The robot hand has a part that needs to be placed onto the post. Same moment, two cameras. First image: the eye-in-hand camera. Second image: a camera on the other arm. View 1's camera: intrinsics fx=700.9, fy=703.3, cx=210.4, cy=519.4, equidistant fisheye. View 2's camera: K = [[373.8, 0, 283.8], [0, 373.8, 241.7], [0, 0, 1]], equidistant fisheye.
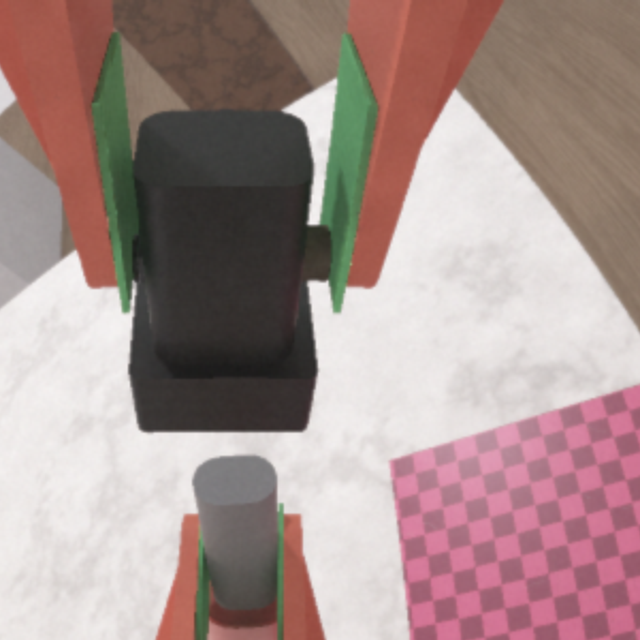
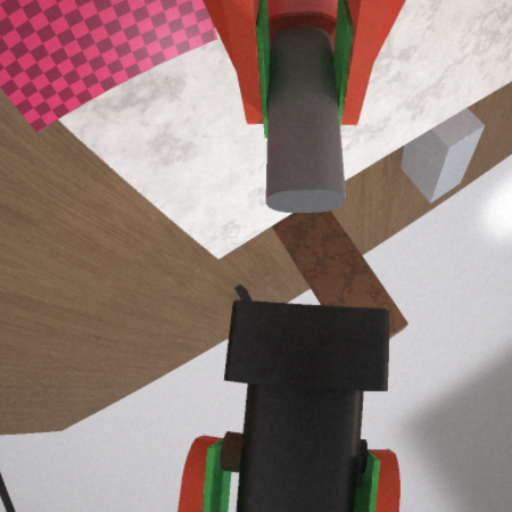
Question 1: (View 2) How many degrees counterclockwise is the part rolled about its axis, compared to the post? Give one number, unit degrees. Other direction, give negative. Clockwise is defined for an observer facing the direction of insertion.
-2
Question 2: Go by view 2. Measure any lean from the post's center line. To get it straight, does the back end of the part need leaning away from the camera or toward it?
Away from the camera
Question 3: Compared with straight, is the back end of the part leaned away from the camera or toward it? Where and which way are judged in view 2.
Toward the camera
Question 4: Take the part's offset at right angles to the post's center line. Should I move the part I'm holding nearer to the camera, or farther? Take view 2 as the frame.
I should move it nearer.
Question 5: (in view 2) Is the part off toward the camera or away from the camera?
away from the camera
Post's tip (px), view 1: [234, 479]
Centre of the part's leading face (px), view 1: [222, 377]
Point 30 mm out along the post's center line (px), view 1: [220, 348]
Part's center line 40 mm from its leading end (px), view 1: [223, 145]
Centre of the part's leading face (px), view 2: [310, 317]
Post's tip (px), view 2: [305, 202]
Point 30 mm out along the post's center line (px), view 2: [308, 378]
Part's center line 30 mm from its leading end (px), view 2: [297, 488]
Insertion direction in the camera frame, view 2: [0.00, -0.95, 0.30]
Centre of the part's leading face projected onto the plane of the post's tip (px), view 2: [308, 211]
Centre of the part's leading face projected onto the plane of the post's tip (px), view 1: [231, 457]
